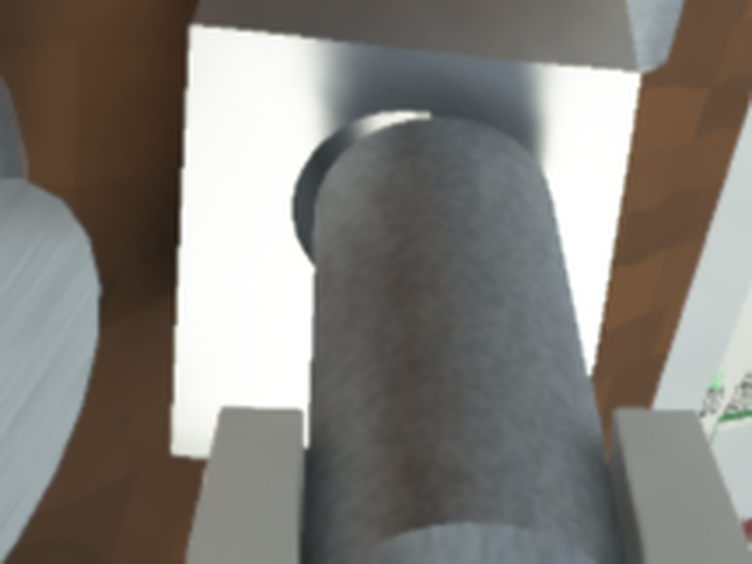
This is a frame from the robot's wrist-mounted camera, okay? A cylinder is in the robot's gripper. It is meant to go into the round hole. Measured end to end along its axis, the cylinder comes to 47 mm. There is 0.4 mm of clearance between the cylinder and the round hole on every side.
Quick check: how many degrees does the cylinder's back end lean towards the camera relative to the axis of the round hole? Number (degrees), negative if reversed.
1
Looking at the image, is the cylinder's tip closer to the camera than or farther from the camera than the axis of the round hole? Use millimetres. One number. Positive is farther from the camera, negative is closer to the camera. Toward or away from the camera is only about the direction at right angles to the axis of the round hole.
-3
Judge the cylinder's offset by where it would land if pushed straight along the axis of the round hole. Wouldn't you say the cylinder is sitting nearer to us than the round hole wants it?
Yes
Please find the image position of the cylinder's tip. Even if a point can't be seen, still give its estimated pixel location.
(434, 206)
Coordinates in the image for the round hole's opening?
(410, 216)
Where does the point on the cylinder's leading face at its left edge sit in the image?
(337, 204)
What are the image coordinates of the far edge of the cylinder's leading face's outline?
(430, 287)
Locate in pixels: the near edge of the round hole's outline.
(415, 113)
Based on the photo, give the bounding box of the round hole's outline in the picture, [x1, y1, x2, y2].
[290, 112, 532, 314]
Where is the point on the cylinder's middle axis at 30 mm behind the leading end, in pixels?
(454, 469)
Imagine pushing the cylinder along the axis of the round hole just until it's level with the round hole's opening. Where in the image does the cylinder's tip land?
(434, 194)
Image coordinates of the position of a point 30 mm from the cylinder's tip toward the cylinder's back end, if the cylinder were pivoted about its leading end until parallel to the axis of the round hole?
(423, 473)
